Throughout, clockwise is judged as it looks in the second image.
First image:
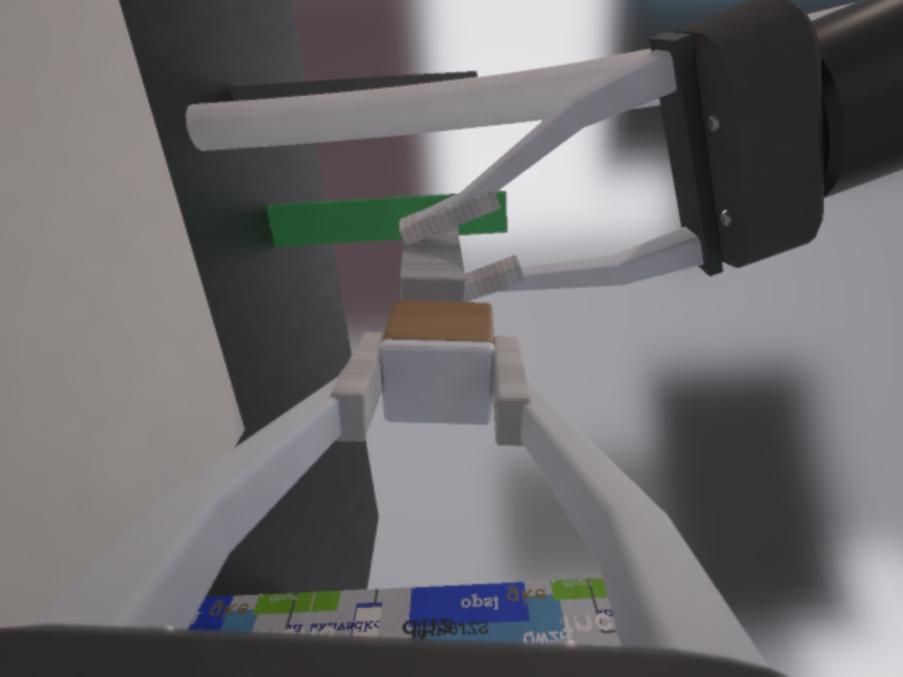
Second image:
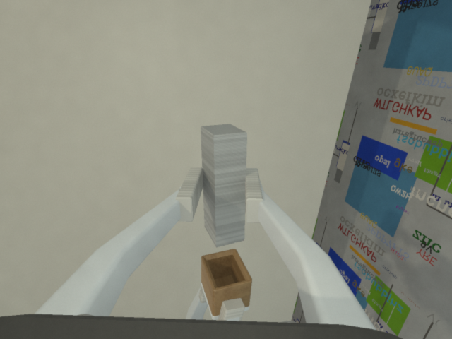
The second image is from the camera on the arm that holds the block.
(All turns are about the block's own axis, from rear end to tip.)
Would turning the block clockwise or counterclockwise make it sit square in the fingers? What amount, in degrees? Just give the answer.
24° clockwise
